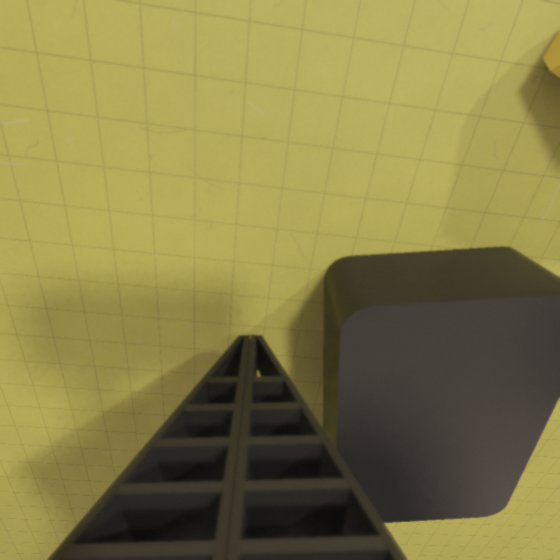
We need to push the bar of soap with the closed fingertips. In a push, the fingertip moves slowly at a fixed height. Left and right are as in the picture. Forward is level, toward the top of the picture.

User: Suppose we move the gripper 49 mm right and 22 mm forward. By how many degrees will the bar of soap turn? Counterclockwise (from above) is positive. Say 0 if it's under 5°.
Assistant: -35
